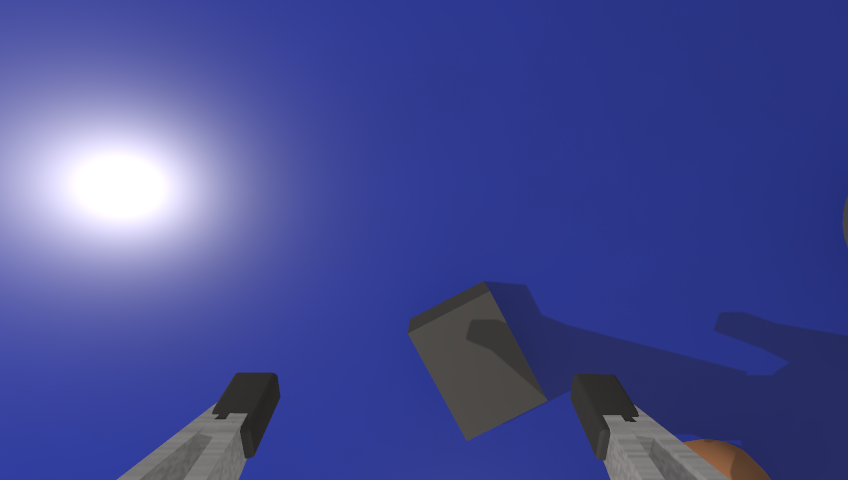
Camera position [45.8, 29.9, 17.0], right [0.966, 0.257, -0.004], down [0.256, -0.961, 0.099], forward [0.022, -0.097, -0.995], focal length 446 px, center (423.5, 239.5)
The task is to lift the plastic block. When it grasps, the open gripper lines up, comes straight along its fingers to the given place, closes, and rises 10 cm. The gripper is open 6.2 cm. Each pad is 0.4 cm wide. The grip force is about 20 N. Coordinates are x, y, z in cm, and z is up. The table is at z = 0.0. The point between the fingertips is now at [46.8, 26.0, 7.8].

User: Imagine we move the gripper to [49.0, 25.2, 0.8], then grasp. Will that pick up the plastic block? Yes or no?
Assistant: Yes

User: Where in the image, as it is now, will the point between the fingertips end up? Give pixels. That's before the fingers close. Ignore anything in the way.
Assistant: [477, 341]

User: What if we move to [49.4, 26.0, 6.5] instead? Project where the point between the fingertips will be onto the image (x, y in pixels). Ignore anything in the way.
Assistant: [524, 388]

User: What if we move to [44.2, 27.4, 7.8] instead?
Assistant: [319, 292]
